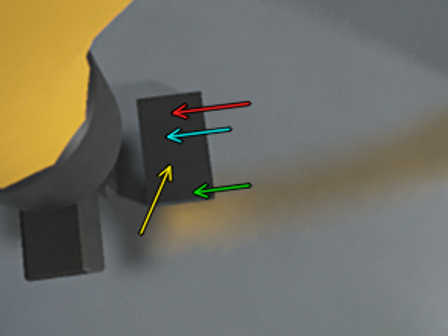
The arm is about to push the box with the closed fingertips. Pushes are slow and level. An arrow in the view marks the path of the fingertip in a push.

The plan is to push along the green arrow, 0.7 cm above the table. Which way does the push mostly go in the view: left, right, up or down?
left

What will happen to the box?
It slides, and turns clockwise by about 25° (seen from above).
